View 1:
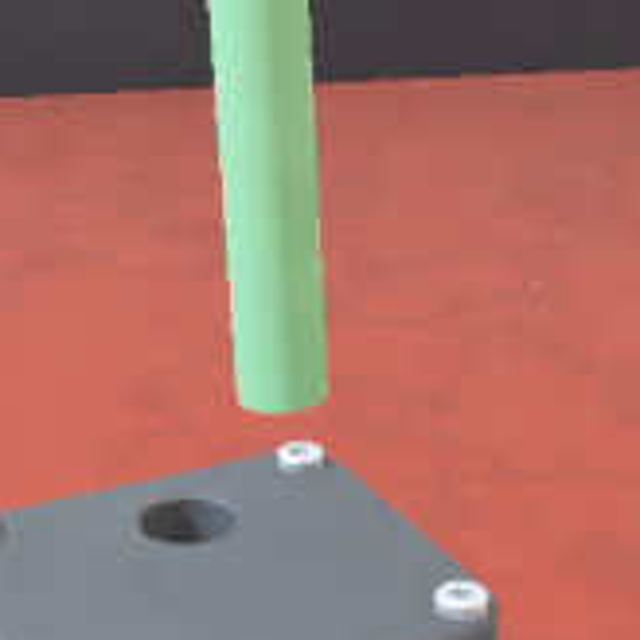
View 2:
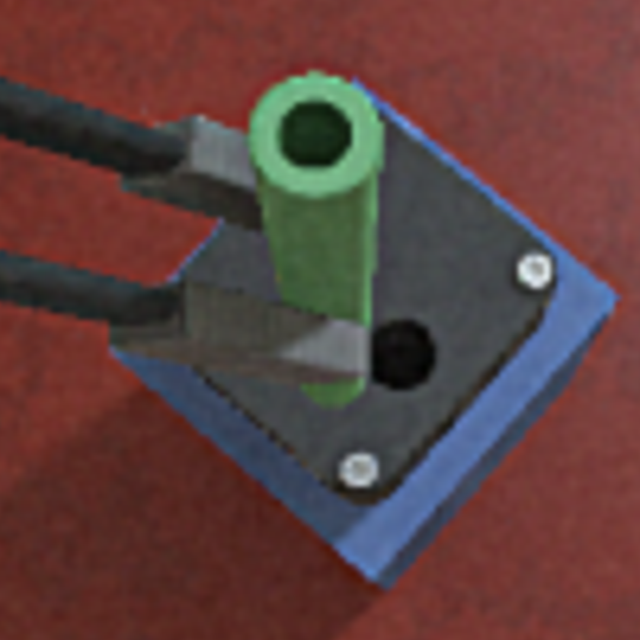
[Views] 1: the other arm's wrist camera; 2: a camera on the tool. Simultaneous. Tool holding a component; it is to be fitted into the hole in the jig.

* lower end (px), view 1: (282, 394)
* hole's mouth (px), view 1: (188, 518)
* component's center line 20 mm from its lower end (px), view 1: (273, 247)
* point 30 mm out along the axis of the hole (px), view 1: (181, 308)
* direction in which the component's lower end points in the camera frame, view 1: [0.11, 0.88, 0.46]
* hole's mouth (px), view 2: (399, 355)
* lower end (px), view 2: (332, 373)
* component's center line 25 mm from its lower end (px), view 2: (330, 345)
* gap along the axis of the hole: 17.3 mm
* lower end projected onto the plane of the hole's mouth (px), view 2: (338, 388)
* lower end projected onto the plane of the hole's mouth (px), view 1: (283, 513)

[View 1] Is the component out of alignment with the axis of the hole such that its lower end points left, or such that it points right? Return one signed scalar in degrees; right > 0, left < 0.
+3

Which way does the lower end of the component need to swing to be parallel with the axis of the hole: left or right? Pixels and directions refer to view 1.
left
